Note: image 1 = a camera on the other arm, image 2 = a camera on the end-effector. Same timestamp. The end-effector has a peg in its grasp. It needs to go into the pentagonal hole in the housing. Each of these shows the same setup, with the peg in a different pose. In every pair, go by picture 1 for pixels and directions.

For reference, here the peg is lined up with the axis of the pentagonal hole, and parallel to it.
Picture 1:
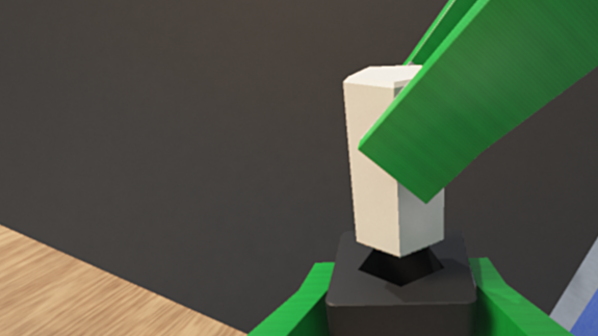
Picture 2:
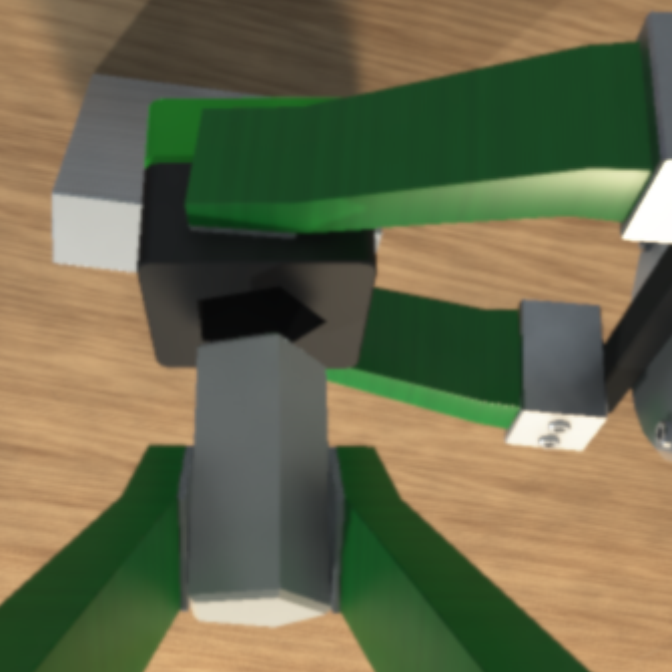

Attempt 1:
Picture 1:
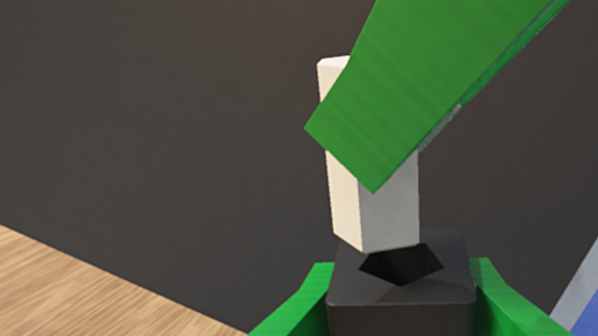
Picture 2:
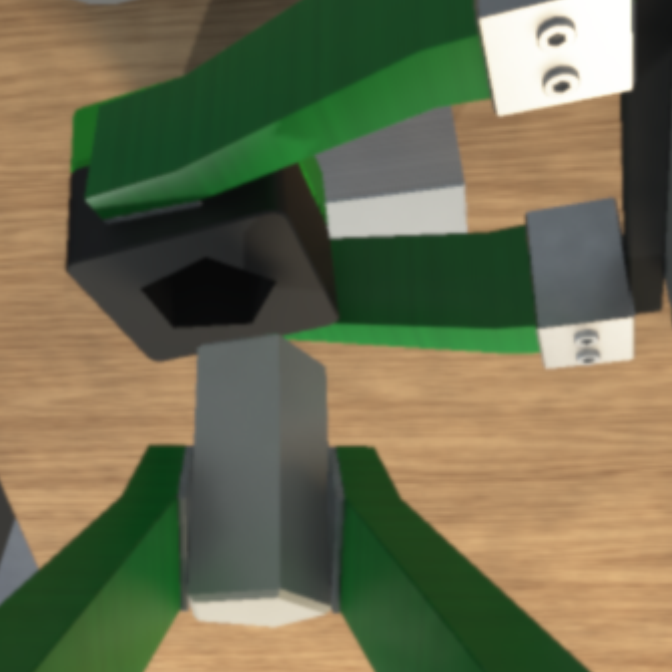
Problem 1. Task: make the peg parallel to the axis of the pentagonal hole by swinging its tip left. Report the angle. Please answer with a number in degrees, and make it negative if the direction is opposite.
0
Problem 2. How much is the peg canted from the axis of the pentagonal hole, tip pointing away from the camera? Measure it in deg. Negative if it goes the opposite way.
-4
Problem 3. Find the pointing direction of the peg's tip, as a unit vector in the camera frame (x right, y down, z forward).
[0.04, 0.91, 0.41]

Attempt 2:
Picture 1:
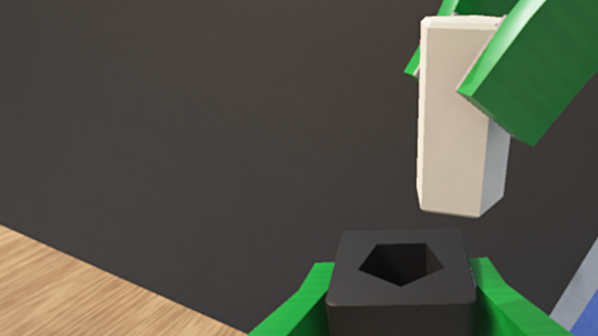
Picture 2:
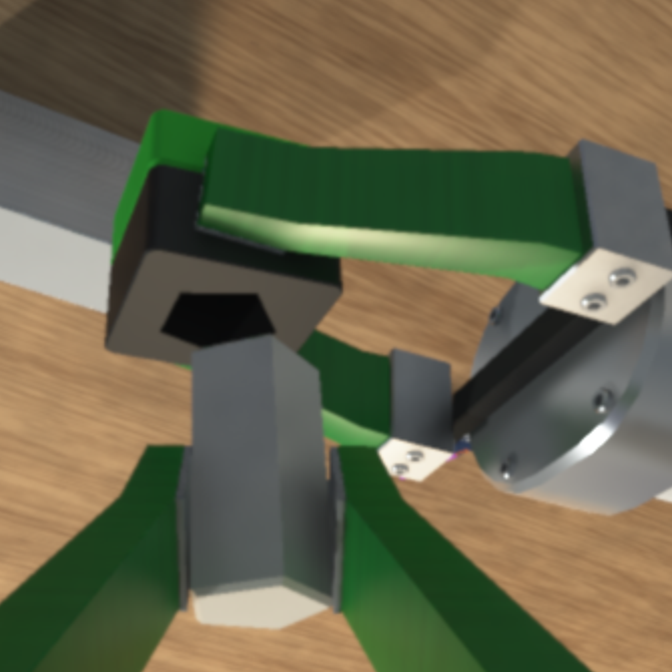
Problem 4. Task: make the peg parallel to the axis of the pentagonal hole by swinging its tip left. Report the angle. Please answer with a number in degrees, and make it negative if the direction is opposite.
-2
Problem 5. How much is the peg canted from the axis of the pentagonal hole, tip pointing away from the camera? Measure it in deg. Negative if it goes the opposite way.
0
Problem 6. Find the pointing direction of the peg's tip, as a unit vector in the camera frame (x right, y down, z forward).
[0.00, 0.88, 0.47]

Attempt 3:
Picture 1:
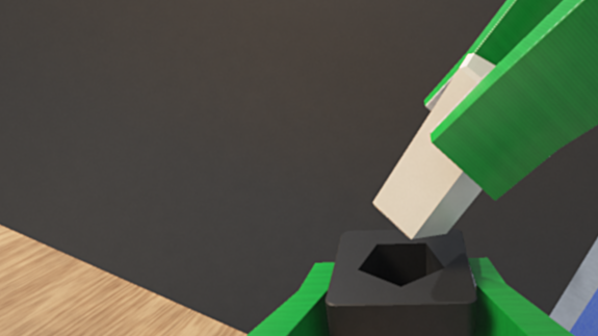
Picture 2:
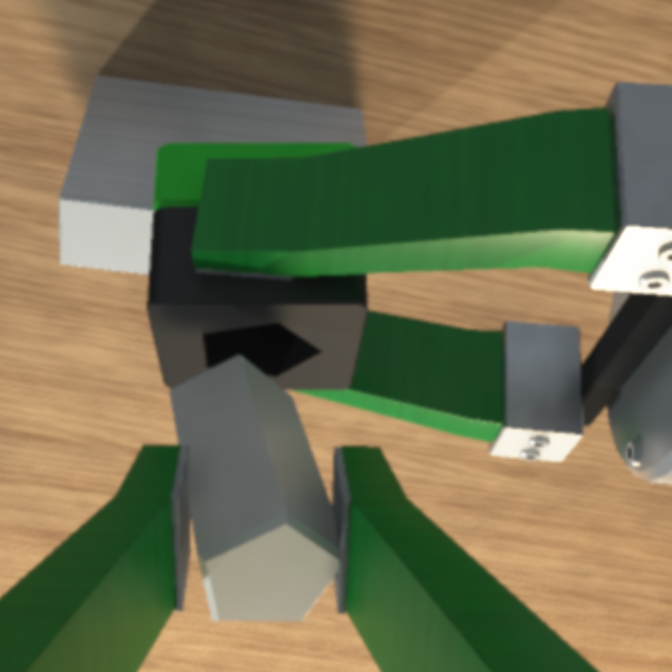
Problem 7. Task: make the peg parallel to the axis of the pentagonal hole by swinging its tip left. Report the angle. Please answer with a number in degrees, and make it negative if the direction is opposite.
-31
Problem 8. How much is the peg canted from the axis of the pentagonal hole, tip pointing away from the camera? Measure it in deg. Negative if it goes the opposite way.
+13
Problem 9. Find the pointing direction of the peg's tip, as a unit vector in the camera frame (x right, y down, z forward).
[-0.48, 0.67, 0.57]

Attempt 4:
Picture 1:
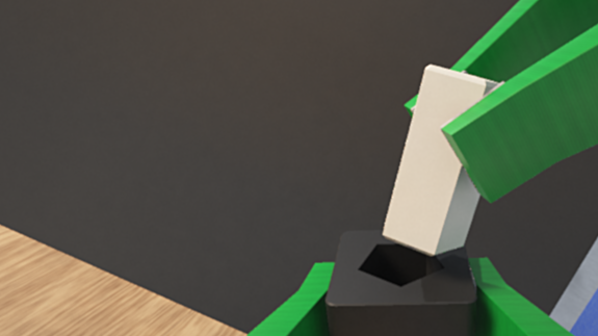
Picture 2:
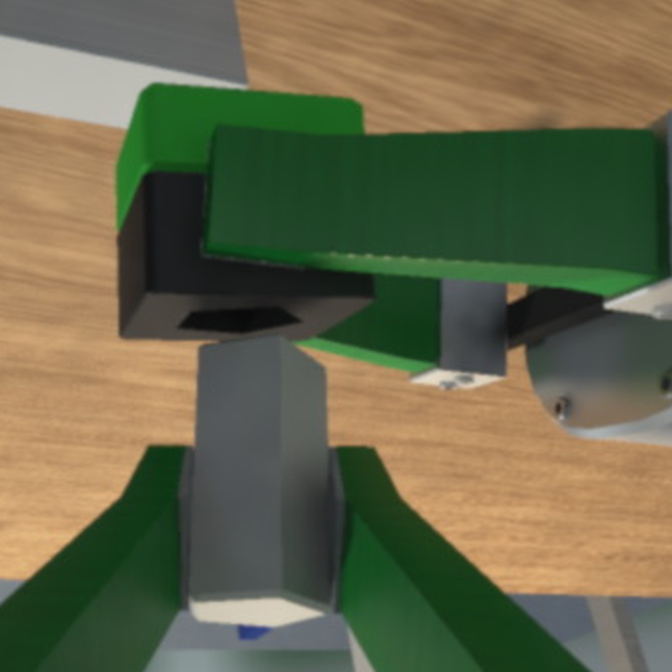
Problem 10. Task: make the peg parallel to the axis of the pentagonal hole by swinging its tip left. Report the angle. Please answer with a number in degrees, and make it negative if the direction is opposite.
-16
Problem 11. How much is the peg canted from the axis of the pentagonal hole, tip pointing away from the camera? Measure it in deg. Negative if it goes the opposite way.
-8
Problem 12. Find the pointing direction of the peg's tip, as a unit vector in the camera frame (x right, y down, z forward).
[-0.24, 0.91, 0.34]
